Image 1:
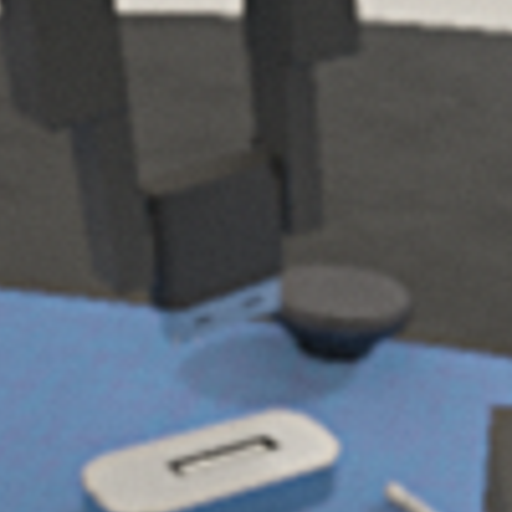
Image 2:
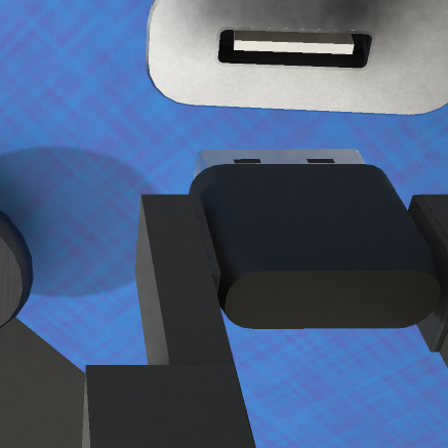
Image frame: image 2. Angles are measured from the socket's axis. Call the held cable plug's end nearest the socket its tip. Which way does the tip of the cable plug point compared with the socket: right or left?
Left
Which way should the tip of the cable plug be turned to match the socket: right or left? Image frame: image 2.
Right
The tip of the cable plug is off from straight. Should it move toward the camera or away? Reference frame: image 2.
away
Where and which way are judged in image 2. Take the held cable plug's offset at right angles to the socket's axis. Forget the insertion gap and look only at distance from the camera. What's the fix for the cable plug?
Move it toward the camera.
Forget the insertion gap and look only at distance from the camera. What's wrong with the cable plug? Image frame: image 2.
Too far from the camera.
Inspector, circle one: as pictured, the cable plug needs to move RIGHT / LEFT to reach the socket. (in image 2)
Right
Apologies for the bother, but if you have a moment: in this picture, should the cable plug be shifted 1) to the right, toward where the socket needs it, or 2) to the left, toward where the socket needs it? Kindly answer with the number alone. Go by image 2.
1
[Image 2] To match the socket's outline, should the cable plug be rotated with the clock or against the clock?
against
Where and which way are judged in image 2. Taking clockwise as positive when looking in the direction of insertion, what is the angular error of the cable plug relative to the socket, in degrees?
2°
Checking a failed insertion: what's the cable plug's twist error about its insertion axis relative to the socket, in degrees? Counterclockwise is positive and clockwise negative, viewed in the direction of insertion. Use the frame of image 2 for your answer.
-2°
